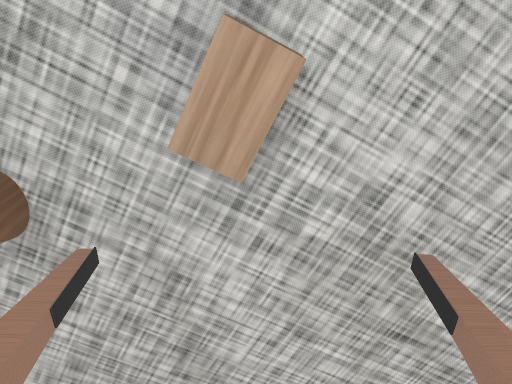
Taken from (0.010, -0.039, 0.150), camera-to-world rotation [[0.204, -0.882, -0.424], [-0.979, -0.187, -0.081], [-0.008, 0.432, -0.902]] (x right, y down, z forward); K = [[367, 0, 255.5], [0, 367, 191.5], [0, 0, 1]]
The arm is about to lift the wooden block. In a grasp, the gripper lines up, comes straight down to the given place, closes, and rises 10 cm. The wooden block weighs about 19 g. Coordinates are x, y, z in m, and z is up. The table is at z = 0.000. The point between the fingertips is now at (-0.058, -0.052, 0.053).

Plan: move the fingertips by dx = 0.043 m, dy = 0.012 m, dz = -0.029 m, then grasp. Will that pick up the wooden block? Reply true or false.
false
